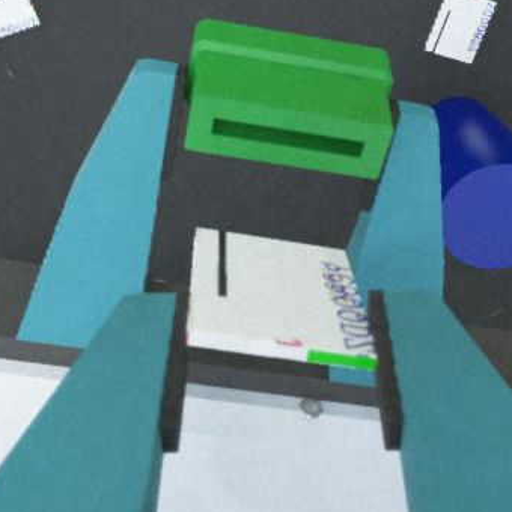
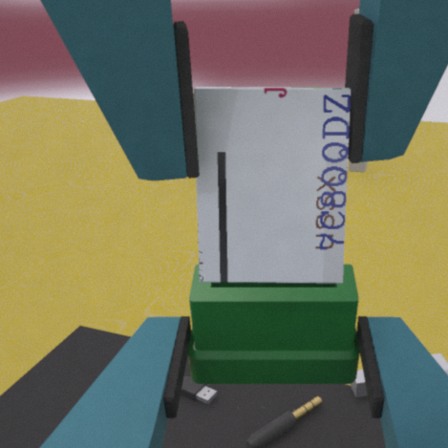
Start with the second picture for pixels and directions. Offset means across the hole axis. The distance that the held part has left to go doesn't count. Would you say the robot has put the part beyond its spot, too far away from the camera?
No
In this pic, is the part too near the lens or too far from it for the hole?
Too near
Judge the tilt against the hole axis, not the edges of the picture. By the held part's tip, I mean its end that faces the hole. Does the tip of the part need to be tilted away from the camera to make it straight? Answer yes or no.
yes
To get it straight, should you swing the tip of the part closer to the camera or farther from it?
farther
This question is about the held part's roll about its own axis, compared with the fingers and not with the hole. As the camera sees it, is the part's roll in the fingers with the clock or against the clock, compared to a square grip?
with the clock
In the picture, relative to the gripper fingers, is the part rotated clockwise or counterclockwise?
It's rotated clockwise.
